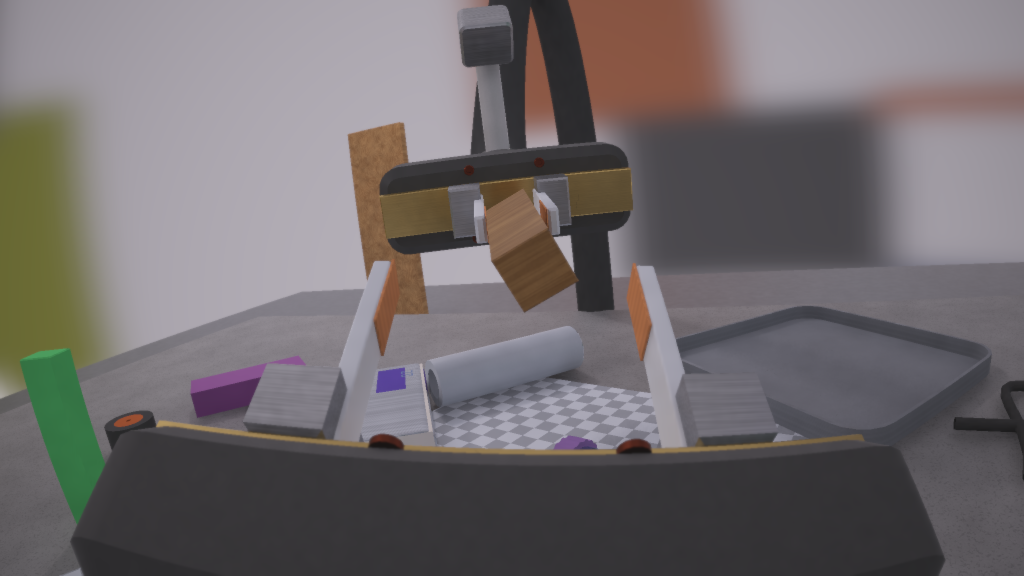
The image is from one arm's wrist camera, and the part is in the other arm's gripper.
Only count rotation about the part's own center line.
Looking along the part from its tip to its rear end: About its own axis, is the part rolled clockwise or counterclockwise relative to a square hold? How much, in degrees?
24.9° counterclockwise
